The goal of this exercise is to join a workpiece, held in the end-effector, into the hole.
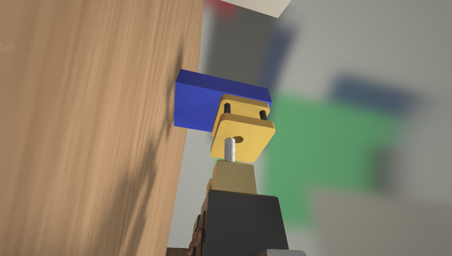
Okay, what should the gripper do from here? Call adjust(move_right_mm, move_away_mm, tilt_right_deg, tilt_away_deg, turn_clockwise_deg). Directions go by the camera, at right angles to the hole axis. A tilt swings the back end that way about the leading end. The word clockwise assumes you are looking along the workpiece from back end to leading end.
adjust(5.7, 0.8, 2, -10, 0)
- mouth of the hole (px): [237, 139]
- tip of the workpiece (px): [229, 140]
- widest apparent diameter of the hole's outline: 12 px
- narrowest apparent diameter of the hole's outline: 7 px
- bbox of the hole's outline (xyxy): [231, 135, 243, 143]
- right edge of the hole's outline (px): [243, 139]
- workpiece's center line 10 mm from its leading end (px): [229, 152]
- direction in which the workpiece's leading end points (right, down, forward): [0.03, -0.84, 0.54]
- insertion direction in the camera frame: [0.00, -0.73, 0.68]
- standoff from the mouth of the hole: 1 mm
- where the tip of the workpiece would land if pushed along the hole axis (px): [229, 139]
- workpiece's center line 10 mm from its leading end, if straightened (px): [230, 151]
